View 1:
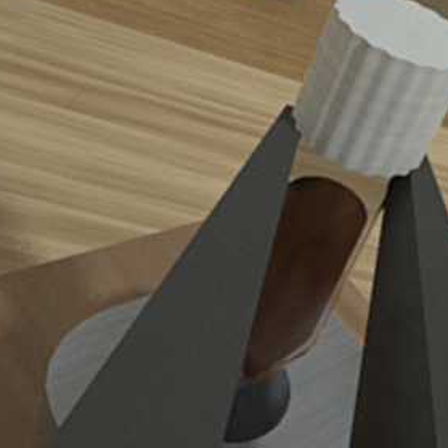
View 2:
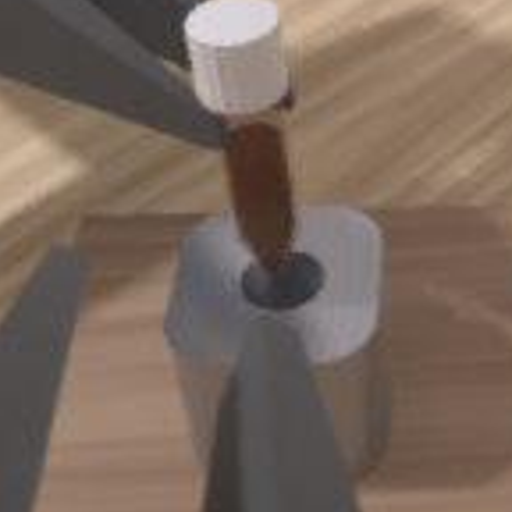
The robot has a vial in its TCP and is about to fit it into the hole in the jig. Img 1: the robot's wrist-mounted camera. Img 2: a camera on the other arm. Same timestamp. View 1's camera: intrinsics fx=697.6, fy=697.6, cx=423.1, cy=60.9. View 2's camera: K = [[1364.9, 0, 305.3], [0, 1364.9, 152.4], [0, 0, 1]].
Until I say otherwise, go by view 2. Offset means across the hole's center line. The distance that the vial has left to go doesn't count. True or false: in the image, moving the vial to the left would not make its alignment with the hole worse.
False

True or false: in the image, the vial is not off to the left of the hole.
False

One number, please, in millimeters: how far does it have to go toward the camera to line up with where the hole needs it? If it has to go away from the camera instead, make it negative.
-0.9 mm
